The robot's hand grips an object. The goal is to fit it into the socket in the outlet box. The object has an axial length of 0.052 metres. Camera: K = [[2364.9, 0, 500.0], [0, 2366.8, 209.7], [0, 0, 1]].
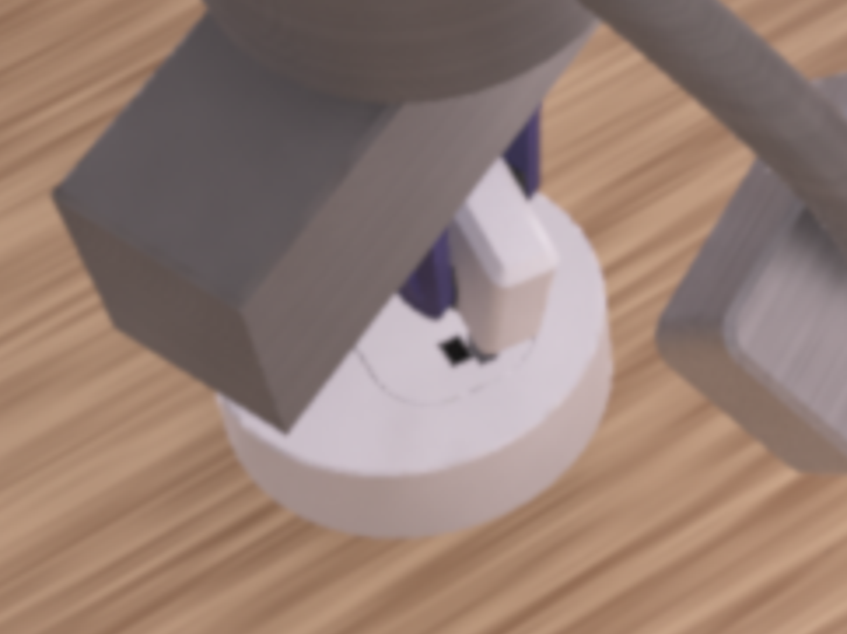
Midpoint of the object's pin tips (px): [457, 308]
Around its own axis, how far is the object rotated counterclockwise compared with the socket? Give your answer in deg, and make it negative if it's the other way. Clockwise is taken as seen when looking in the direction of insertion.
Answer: 0
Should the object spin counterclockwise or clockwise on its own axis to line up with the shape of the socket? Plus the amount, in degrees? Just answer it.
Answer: 0°
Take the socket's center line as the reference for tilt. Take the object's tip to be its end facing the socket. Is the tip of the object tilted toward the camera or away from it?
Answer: away
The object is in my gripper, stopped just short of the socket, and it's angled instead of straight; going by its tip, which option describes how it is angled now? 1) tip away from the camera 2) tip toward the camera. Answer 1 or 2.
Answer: 1
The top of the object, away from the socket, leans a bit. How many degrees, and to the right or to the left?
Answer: 10° to the right
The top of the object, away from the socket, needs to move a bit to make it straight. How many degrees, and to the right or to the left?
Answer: 10° to the left
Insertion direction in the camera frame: [0.10, 0.67, 0.73]
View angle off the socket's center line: 40°
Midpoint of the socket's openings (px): [433, 317]
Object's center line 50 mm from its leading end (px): [479, 186]
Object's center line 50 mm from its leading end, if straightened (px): [427, 143]
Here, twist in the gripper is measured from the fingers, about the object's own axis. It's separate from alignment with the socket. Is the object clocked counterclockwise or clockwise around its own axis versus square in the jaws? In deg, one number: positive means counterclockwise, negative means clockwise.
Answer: -29
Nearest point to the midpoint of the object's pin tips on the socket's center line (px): [424, 274]
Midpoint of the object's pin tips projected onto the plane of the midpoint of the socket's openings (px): [465, 351]
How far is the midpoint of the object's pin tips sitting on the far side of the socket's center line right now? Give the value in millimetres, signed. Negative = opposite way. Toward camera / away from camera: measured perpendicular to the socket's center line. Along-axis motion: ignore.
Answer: -11.1
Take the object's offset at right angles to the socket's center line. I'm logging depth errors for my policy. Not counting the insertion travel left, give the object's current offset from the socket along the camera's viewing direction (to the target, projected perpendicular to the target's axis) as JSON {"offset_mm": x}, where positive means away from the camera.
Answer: {"offset_mm": -11.1}
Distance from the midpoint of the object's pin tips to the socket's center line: 12.4 mm
